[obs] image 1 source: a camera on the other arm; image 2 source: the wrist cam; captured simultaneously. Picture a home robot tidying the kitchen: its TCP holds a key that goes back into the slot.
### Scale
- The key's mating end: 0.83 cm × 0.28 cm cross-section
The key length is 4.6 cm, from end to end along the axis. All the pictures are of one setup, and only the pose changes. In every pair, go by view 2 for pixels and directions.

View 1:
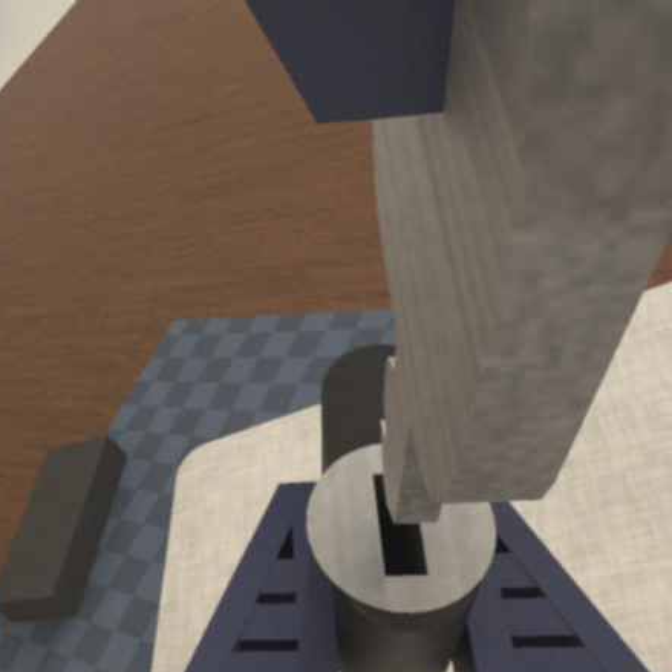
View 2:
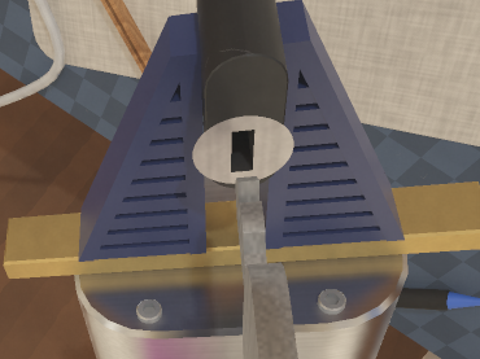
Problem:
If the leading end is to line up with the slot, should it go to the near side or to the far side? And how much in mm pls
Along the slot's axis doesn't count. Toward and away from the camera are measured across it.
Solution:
0 mm

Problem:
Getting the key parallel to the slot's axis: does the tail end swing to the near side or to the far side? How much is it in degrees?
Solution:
0.0 degrees

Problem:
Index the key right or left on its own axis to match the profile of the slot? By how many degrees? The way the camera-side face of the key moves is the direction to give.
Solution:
0.0 degrees

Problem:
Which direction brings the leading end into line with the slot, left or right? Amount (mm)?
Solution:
0 mm
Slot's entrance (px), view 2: (242, 151)

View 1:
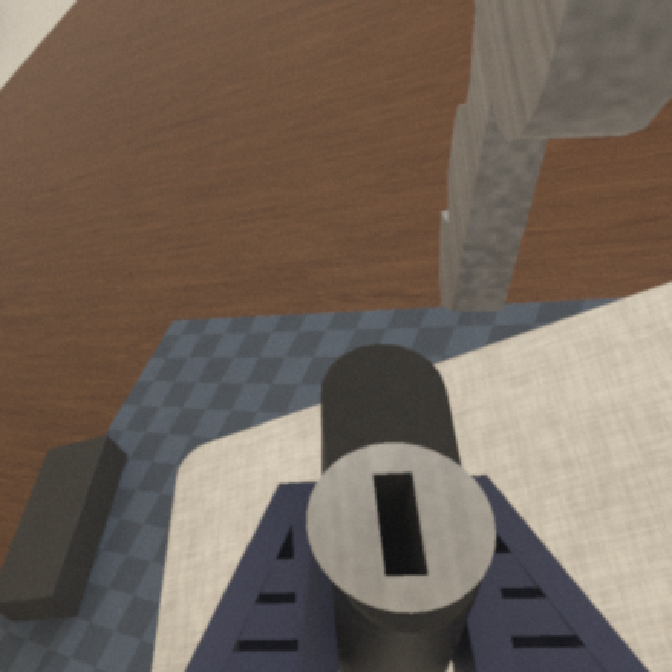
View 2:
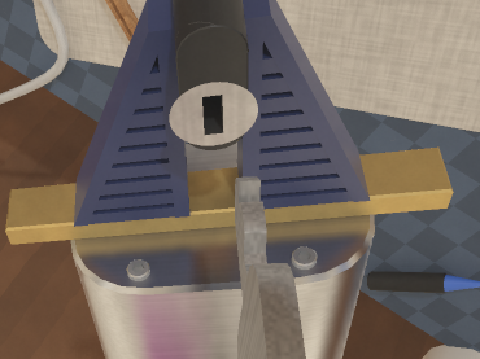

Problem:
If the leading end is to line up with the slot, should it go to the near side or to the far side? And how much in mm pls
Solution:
Far side, 6 mm

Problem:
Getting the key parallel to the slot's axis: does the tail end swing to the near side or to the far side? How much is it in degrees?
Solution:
0.0 degrees

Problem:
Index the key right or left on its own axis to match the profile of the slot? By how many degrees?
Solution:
Left, 4.7 degrees

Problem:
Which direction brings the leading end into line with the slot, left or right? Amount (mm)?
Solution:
Left, 4 mm
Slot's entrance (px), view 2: (213, 115)

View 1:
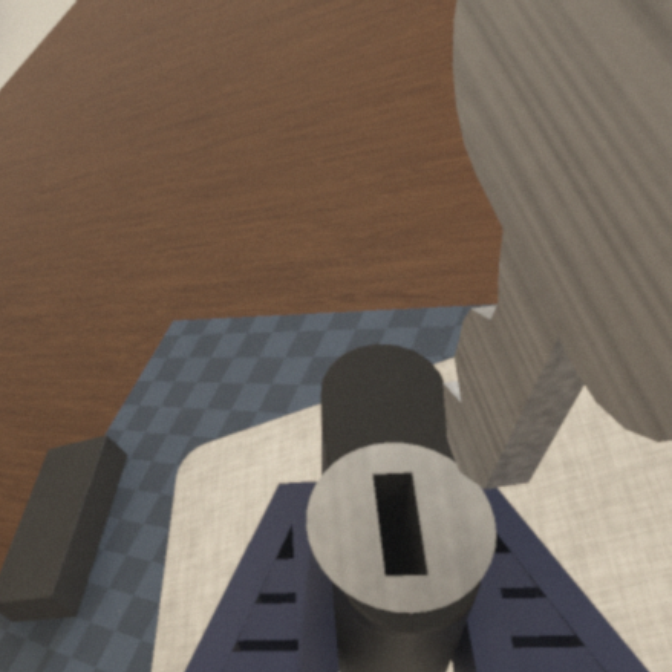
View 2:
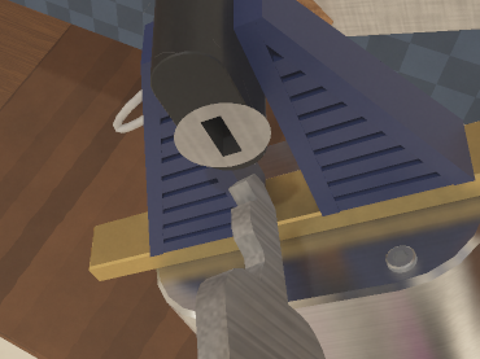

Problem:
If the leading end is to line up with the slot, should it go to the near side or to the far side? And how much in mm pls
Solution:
Far side, 2 mm

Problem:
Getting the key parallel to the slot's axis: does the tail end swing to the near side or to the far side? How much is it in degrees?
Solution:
Far side, 1.5 degrees

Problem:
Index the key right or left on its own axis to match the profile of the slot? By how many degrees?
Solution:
Right, 8.8 degrees

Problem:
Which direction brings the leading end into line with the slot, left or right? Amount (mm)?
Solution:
Left, 4 mm
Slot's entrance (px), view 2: (221, 136)

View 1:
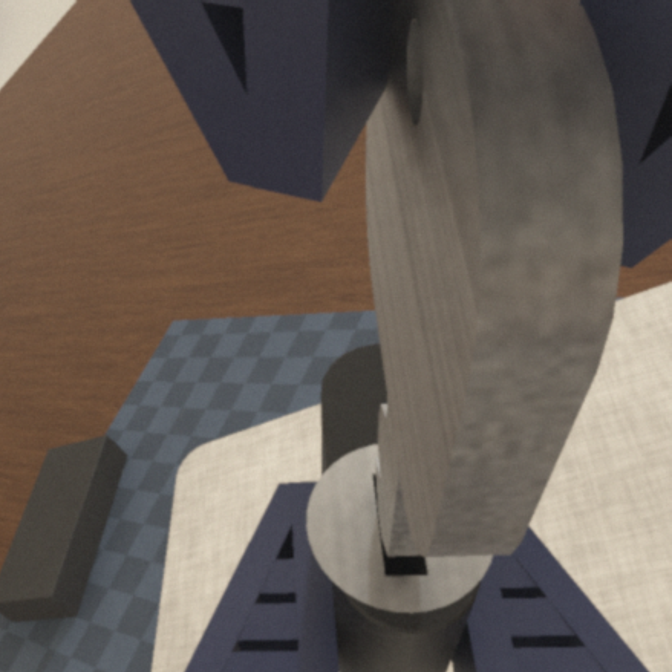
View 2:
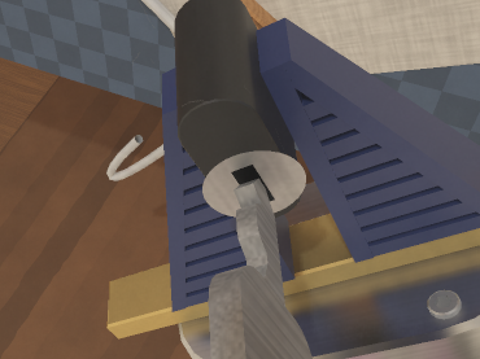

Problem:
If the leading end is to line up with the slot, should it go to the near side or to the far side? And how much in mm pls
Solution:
0 mm

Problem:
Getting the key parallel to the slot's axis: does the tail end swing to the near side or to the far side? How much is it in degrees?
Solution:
Near side, 0.1 degrees

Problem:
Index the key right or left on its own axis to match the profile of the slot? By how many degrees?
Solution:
0.0 degrees

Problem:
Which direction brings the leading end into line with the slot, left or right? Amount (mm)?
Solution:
0 mm
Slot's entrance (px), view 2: (253, 186)
